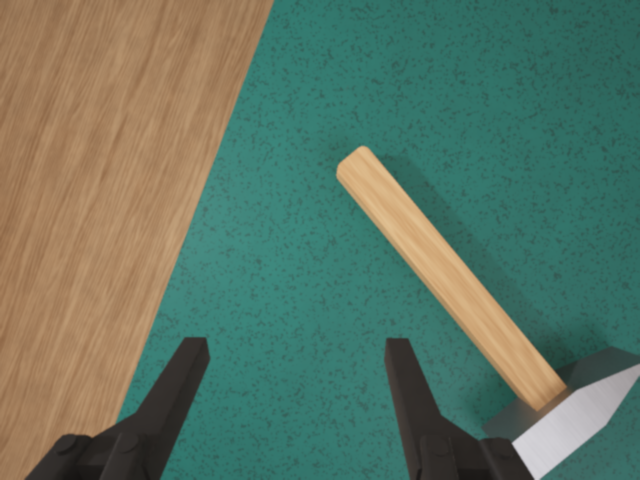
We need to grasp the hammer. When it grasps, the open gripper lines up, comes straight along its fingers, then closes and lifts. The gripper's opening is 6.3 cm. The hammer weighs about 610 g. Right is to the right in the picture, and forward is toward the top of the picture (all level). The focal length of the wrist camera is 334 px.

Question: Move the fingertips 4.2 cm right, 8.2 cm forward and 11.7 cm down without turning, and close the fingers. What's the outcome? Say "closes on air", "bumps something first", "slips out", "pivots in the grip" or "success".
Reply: pivots in the grip
